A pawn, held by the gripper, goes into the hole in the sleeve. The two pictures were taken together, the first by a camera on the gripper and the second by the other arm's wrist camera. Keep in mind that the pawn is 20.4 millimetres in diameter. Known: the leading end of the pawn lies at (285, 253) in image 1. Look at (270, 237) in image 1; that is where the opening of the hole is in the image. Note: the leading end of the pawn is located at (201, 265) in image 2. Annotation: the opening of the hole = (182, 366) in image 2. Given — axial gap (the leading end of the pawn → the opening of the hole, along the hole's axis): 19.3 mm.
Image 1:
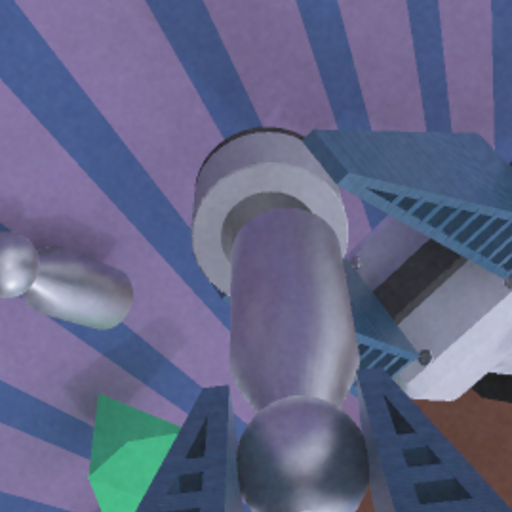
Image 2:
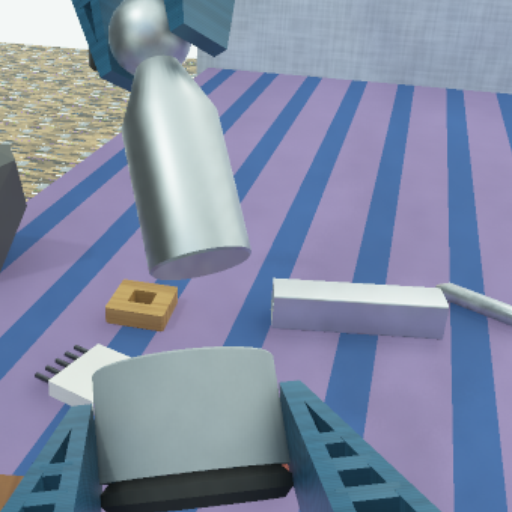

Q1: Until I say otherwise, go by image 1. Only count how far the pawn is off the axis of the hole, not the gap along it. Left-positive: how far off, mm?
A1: -2.8 mm
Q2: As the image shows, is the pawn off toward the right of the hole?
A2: Yes
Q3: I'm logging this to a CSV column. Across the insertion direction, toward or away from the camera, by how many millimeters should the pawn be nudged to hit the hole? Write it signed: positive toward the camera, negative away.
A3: -5.7
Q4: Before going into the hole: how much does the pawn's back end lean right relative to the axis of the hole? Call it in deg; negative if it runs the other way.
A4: -1.3
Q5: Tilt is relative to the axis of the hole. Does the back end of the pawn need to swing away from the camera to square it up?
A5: No
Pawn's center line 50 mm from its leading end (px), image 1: (301, 452)
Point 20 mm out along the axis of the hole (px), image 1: (274, 283)
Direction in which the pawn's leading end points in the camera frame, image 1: [-0.01, -0.48, 0.88]
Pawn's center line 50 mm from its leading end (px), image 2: (152, 43)
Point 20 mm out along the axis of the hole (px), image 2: (170, 262)
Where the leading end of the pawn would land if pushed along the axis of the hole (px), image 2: (214, 364)
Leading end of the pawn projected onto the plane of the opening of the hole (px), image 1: (280, 210)
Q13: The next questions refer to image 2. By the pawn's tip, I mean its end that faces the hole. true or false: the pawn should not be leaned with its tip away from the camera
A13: true
